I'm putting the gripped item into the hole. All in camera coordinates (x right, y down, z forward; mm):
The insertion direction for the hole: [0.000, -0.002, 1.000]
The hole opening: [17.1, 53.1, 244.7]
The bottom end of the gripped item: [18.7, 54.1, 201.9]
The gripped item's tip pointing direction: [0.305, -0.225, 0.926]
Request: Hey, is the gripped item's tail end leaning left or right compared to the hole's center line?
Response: Left
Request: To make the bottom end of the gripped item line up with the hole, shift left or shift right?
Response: Left
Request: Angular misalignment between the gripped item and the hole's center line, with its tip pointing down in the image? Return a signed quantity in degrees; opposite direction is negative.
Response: -13
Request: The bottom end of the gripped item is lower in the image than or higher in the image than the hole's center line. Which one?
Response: Lower
